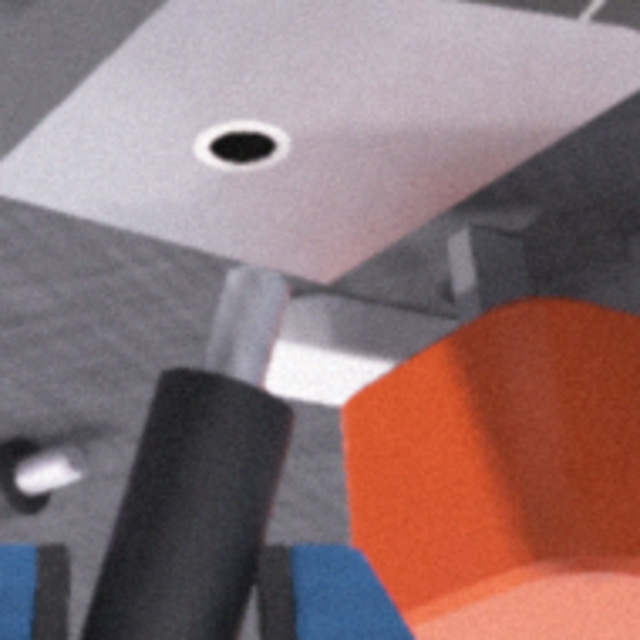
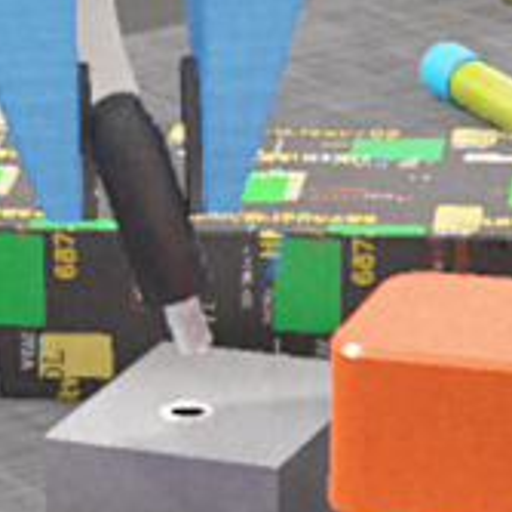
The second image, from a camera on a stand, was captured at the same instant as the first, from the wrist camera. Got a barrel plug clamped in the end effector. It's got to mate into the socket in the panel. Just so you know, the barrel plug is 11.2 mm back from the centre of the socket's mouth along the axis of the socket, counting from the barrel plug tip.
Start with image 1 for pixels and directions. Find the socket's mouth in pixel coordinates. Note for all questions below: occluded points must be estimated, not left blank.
x=242, y=146
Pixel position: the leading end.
x=261, y=274
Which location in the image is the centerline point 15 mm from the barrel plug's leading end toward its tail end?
x=213, y=444
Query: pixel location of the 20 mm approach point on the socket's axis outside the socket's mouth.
x=253, y=362
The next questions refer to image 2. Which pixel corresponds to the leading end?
x=196, y=348
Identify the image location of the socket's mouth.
x=187, y=411
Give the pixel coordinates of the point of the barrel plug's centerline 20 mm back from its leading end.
x=159, y=238
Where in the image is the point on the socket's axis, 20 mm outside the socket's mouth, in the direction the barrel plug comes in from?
x=185, y=291
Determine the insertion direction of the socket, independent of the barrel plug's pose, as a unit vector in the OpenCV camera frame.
[0.02, 0.88, 0.48]
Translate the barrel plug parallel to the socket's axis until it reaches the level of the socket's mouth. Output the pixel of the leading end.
x=196, y=415
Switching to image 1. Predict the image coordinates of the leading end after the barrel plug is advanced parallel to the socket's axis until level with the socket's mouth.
x=255, y=159
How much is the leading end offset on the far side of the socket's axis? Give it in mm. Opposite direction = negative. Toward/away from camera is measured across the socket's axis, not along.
2.3
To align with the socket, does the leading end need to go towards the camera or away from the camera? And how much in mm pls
2.3 mm towards
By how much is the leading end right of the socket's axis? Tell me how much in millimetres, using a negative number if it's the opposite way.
1.1
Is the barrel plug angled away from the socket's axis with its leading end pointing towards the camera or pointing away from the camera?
Towards
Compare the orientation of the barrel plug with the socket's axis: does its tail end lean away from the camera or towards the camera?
Away
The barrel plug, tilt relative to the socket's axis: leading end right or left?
Right
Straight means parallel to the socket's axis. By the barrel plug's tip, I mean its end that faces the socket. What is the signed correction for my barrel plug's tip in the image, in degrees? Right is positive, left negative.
-18°
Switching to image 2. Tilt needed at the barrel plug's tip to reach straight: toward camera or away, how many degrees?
Toward, 8°
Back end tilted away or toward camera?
toward
